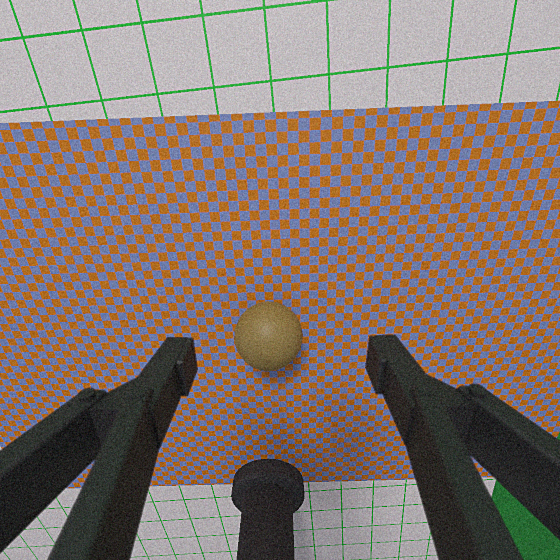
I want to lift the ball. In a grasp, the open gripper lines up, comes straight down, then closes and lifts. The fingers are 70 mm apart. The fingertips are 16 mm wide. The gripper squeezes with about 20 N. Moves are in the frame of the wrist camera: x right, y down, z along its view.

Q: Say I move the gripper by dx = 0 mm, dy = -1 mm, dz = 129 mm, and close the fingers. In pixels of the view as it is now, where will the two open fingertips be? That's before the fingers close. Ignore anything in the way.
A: [238, 315] and [322, 314]

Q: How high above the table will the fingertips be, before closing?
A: 33 mm

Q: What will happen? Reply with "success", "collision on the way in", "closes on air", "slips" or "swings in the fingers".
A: collision on the way in

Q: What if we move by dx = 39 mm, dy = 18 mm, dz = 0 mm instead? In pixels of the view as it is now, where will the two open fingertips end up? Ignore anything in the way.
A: [289, 398] and [460, 396]

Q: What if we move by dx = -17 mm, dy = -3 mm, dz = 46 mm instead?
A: [188, 329] and [313, 327]

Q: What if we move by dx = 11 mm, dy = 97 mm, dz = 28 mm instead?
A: [233, 531] and [372, 530]

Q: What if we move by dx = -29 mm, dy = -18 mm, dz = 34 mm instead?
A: [159, 302] and [293, 301]

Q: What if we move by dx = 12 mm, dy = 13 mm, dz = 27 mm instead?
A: [235, 367] and [376, 365]

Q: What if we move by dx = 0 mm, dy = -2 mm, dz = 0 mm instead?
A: [196, 348] and [366, 346]

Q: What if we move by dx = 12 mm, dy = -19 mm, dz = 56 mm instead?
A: [242, 299] and [360, 298]

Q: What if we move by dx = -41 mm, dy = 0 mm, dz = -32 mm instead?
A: [30, 379] and [261, 376]
